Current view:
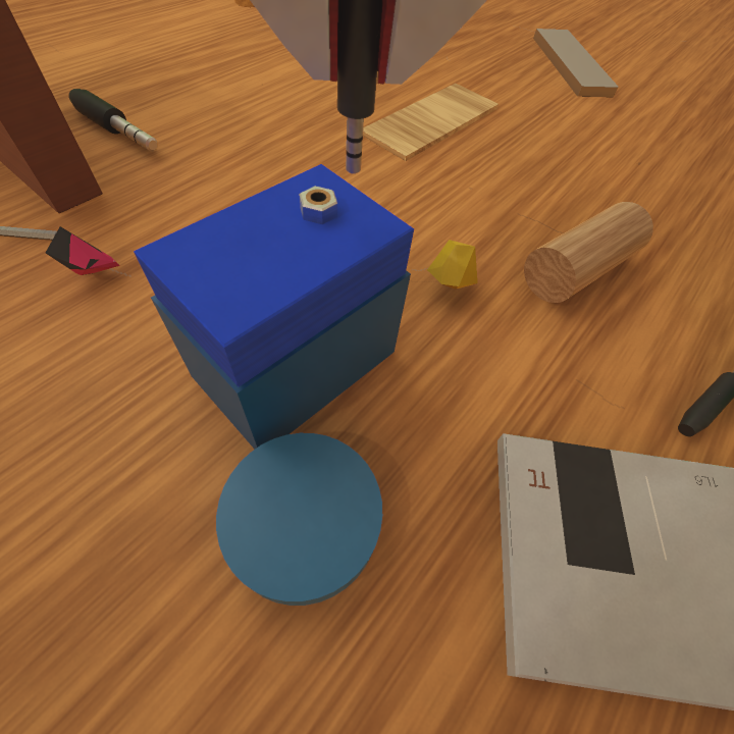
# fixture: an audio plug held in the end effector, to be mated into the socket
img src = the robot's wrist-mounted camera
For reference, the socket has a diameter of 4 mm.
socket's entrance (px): (318, 197)
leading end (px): (353, 170)
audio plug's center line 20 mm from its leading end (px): (357, 76)
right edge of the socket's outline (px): (326, 197)
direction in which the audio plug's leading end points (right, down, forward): [-0.07, 0.50, 0.86]
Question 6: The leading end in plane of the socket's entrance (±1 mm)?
no
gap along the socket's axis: 8.8 mm
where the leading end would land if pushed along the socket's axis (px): (351, 203)
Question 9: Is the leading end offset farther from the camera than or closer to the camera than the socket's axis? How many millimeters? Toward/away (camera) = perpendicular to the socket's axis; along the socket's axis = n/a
2.1 mm closer
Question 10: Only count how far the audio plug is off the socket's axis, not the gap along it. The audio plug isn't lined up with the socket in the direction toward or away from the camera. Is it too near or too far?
Too near
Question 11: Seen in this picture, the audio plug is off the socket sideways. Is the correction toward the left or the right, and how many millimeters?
Toward the left, 8.3 mm
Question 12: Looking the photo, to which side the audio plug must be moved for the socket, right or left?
Left
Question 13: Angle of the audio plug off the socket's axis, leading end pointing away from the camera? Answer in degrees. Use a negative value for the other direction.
3
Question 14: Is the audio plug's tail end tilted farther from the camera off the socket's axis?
no
